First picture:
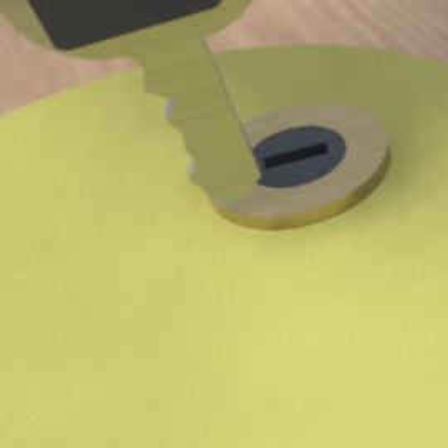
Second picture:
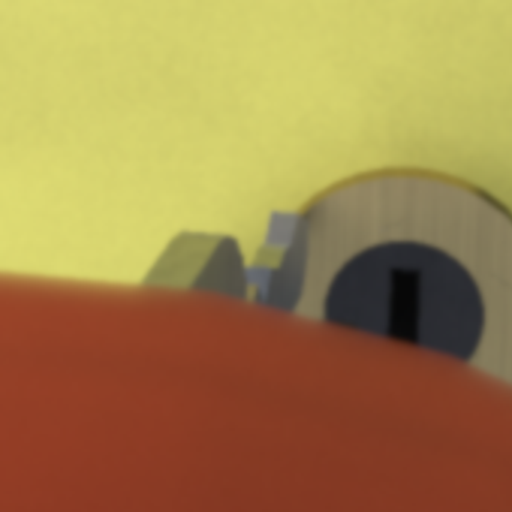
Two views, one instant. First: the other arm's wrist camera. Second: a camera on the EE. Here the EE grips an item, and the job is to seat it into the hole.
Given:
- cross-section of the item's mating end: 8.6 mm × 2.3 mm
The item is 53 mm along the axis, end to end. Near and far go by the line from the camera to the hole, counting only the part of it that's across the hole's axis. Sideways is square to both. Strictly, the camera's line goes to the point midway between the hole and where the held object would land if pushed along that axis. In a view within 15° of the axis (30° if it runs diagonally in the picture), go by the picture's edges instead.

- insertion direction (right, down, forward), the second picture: [0.07, -0.23, 0.97]
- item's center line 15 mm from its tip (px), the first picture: (196, 114)
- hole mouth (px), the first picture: (295, 155)
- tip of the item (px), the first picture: (234, 194)
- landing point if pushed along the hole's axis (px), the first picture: (240, 212)
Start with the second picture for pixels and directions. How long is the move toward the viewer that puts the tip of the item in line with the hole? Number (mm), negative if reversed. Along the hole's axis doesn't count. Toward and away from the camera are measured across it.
-7.8
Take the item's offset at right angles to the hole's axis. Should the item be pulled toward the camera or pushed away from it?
pushed
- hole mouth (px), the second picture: (403, 315)
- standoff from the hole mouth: 3.2 mm
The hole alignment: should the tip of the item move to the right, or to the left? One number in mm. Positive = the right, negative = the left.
+10.3
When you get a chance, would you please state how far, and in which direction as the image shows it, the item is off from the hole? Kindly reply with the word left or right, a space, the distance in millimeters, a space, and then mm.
left 10.3 mm
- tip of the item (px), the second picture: (296, 234)
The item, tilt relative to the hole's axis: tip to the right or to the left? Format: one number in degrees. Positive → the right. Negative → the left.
+7
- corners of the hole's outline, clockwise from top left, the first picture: (262, 158), (325, 142), (328, 153), (264, 169)
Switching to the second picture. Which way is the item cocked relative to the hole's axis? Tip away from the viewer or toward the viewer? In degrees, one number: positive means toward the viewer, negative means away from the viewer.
-1
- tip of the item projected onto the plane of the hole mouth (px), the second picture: (299, 221)
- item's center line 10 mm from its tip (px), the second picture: (273, 277)
